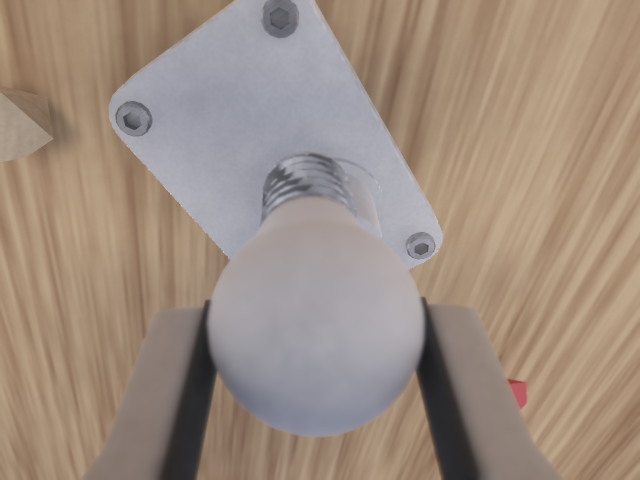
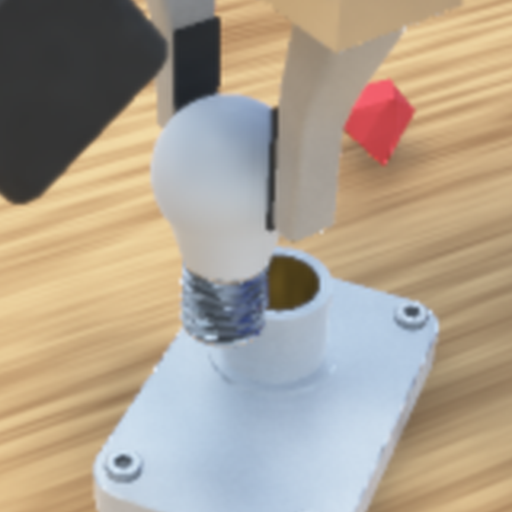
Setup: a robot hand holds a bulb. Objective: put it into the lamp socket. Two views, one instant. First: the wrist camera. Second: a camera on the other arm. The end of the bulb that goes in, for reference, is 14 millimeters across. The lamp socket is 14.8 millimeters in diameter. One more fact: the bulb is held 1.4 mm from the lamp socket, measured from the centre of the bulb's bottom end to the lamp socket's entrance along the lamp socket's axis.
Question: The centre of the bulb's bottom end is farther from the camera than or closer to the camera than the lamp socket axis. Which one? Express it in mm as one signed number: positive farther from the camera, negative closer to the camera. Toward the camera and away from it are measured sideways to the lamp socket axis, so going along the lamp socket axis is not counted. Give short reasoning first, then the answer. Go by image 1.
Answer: Image 1: leading end at (306, 189), lamp socket at (332, 255)
Image 2: leading end at (223, 322), lamp socket at (277, 282)
Let g be the gap along the axis, d the offset away from image 1's camera, and s the offset to the right in image 1
s ≈ -3.8 mm
In image 1 it looks -10.8 mm out along the axis: 0.59 g + 0.8 d + 0.03 s = -10.8
In image 2 it looks -8.4 mm across the axis (right is positive): 0.75 d - 0.66 s = -8.4
Solving: g = 1.6 mm, d = -14.5 mm
=> -14.5
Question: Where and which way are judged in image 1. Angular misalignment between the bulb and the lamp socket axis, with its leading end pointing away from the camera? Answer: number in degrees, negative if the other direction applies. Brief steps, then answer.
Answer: Leading end at (306, 189)
30 mm back along its center line: (316, 329)
If it were straight, that would be at (306, 322)
The difference has a component of 8.1 px farther from the camera
At about 6.72 px/mm, that's 8.1 / 6.72 = 1.2 mm
Its rear end leans asin(1.2 / 30) = 2° that way, so its leading end points closer to the camera
=> -2
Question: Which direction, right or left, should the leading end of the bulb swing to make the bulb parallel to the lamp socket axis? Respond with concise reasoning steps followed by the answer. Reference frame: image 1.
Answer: Leading end at (306, 189)
30 mm back along its center line: (316, 329)
If it were straight, that would be at (306, 322)
The difference has a component of 9.2 px right
At about 9.26 px/mm, that's 9.2 / 9.26 = 1.0 mm
Its rear end leans asin(1.0 / 30) = 2° that way, so its leading end points left
=> Right
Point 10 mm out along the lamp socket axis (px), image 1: (334, 292)
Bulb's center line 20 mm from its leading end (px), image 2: (226, 222)
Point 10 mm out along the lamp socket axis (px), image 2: (279, 236)
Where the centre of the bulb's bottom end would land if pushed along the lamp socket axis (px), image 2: (223, 328)
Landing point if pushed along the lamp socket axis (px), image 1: (306, 184)
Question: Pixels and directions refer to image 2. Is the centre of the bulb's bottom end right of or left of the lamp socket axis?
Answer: Left
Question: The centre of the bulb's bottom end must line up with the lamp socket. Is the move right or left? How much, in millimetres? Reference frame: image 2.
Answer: 8.7 mm right
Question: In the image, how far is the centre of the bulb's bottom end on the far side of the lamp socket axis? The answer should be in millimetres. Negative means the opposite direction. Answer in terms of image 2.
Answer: -12.1
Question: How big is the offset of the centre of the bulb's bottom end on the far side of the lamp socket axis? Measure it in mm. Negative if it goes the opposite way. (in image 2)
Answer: -12.1
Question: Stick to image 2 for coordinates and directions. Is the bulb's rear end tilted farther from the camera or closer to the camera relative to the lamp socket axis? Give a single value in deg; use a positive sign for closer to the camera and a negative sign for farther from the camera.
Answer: -3
